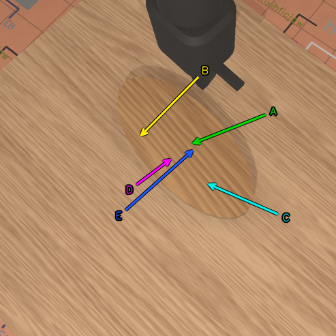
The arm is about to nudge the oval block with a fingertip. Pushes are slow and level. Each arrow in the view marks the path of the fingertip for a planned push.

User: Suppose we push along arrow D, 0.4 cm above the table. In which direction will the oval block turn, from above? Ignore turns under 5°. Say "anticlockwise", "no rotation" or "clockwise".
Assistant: no rotation

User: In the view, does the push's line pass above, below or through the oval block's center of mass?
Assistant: Through it

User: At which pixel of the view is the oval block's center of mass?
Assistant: [183, 145]

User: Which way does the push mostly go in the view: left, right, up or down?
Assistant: right

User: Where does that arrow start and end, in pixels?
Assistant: From [137, 184] to [169, 159]
